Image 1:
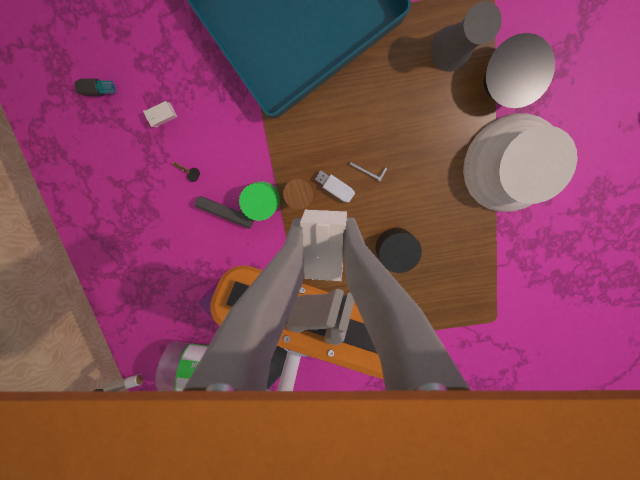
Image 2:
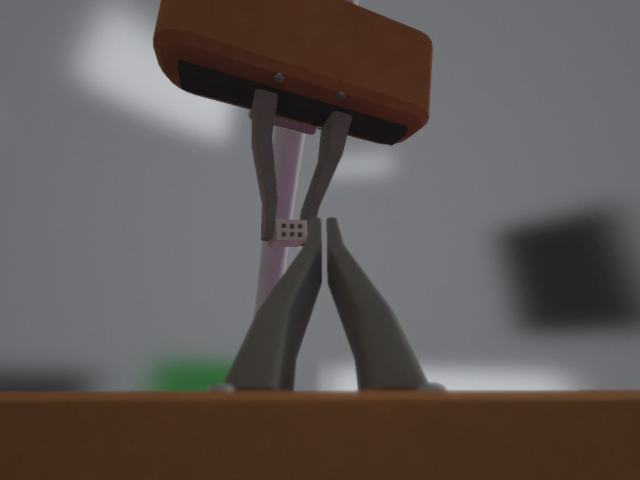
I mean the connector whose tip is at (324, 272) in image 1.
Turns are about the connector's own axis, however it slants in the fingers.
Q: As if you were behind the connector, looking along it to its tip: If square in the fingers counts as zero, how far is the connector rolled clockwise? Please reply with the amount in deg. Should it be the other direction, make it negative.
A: 7
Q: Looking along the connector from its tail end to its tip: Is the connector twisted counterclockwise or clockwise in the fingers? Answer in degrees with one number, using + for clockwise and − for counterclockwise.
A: 7
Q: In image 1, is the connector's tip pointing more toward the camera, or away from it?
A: Away
